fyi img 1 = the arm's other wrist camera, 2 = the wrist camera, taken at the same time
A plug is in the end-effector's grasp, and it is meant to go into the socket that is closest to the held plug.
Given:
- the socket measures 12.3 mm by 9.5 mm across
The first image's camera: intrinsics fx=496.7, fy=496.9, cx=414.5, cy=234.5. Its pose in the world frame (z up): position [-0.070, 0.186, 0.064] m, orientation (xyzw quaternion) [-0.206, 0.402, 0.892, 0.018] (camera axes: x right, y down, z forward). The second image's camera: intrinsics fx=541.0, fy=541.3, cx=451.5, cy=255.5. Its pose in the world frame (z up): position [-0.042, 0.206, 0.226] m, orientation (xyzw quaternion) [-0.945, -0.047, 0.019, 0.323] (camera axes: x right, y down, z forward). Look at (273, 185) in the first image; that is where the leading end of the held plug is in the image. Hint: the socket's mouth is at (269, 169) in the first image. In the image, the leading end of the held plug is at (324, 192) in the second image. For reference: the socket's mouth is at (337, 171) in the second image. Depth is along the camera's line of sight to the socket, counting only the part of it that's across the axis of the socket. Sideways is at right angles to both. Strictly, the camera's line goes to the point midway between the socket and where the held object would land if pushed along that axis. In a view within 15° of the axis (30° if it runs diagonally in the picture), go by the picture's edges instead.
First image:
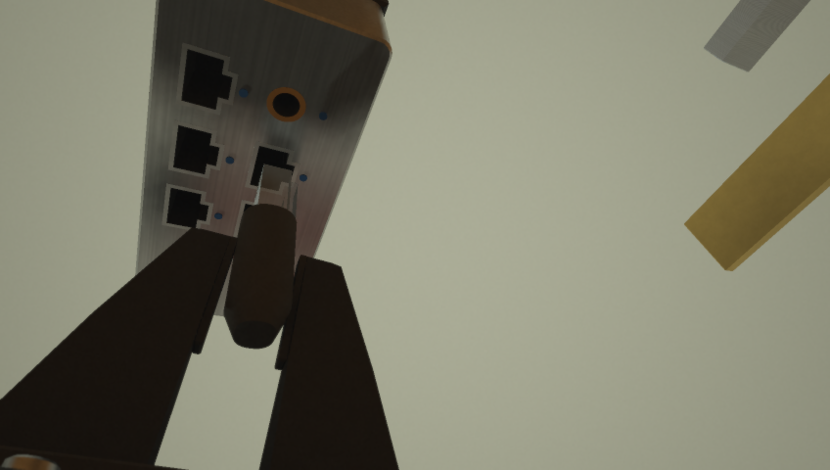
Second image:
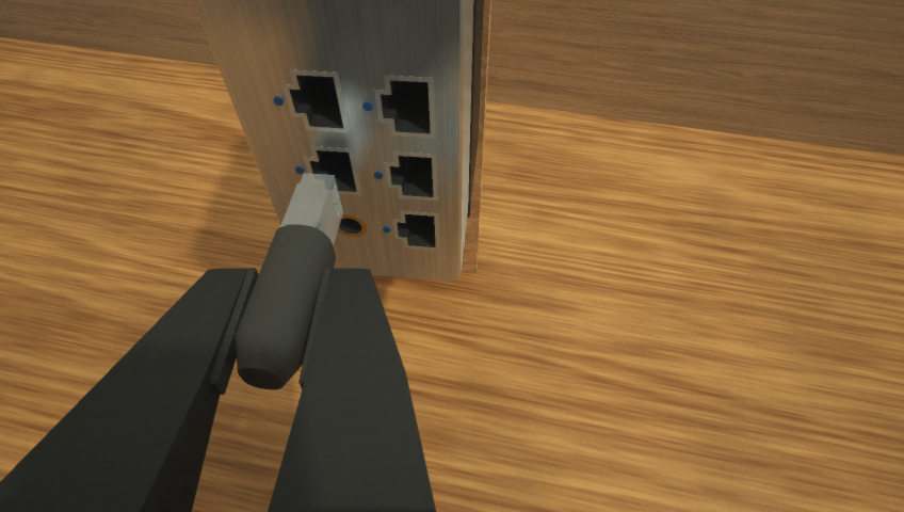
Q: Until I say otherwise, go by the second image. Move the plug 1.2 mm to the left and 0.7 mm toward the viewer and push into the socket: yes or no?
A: No. That move goes the wrong way. Shift the plug 1.2 mm to the right and 0.7 mm toward the viewer. Then slide it straight in.
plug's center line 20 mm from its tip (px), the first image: (266, 241)
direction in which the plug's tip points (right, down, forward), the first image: [-0.13, -0.68, 0.73]
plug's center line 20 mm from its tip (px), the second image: (299, 264)
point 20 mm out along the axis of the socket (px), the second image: (314, 239)
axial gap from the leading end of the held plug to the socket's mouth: 6.5 mm
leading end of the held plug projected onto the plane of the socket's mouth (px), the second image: (331, 172)
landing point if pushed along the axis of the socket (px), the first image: (274, 170)
